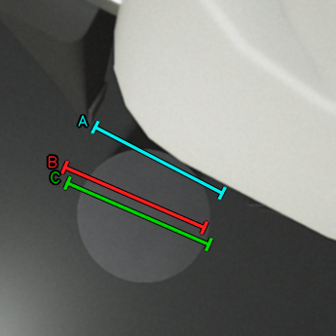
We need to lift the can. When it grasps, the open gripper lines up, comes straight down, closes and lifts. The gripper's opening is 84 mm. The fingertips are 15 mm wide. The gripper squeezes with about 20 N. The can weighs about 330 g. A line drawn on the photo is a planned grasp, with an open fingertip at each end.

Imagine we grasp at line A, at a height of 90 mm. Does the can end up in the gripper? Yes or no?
No
